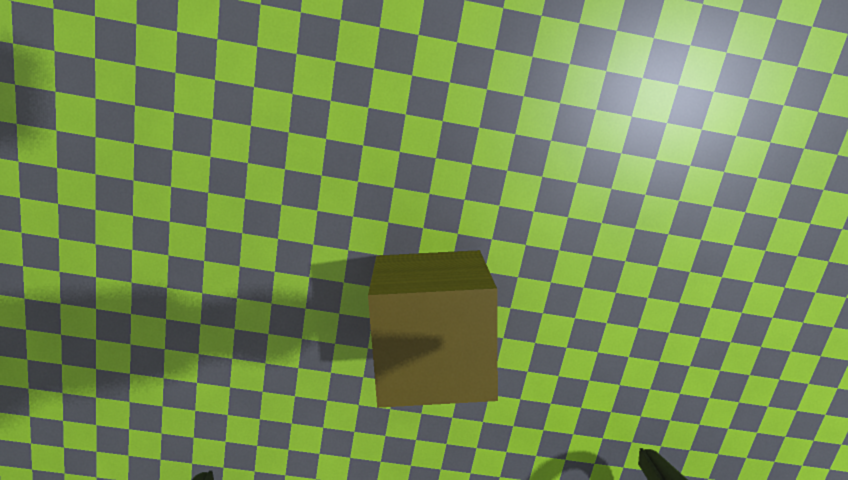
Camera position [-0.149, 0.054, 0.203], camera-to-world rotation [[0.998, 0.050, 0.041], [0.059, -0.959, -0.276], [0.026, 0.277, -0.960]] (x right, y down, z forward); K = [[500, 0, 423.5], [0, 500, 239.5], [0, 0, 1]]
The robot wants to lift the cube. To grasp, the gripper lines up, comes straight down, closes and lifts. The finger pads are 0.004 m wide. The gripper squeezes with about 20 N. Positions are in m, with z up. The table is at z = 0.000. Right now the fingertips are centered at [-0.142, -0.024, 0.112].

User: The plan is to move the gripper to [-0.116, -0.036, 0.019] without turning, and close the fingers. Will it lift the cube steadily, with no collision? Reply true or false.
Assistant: true

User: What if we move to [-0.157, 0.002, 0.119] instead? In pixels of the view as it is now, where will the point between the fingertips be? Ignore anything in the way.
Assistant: [358, 374]

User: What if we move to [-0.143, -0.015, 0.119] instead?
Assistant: [424, 457]

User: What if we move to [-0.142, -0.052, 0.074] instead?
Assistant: [418, 453]

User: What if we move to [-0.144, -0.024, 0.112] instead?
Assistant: [417, 466]

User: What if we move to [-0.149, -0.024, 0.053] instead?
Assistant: [400, 339]

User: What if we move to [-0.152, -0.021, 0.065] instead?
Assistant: [389, 347]

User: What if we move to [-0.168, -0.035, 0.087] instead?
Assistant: [324, 431]
